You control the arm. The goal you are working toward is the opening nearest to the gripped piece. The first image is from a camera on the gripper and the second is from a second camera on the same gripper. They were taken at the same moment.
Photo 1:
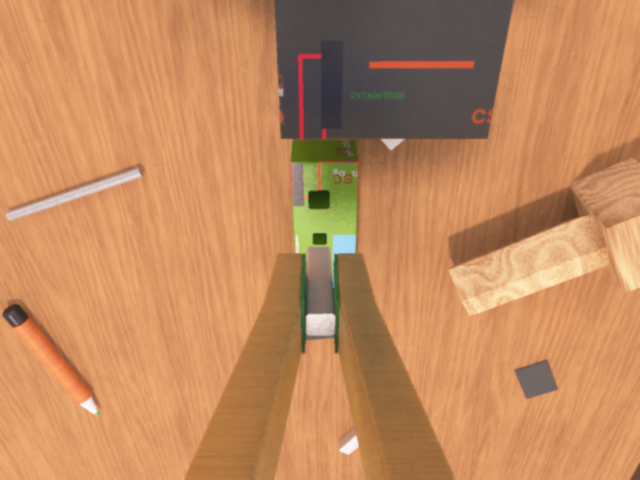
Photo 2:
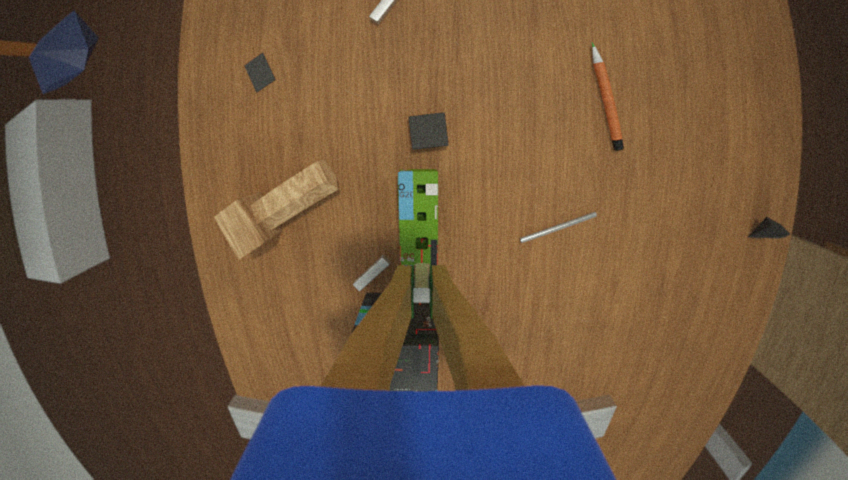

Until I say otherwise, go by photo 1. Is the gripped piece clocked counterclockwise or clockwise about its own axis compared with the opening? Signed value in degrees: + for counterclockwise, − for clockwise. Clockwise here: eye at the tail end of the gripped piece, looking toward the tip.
-1
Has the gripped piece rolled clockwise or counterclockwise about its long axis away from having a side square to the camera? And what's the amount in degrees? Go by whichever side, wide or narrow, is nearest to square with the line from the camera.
clockwise, 1°
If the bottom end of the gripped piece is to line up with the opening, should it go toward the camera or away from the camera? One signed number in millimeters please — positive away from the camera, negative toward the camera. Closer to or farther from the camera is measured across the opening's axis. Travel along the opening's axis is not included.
2.5
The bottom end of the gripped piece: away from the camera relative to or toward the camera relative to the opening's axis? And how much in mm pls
toward, 2.5 mm
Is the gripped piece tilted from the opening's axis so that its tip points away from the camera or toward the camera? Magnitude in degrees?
0°
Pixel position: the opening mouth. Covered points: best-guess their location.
[319, 199]
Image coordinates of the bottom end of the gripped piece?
[318, 256]
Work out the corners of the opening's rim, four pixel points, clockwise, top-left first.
[307, 190], [330, 190], [330, 209], [308, 209]
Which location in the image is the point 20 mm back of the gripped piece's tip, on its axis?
[319, 296]
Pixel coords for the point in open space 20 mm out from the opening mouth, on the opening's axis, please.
[319, 227]
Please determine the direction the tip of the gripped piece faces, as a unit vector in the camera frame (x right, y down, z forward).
[-0.02, -0.55, 0.84]
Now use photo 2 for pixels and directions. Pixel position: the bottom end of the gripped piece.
[422, 269]
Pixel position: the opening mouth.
[421, 243]
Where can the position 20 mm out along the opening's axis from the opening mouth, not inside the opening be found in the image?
[421, 253]
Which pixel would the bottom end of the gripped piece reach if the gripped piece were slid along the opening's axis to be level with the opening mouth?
[422, 247]
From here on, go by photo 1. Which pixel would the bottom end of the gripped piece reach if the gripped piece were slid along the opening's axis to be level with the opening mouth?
[318, 194]
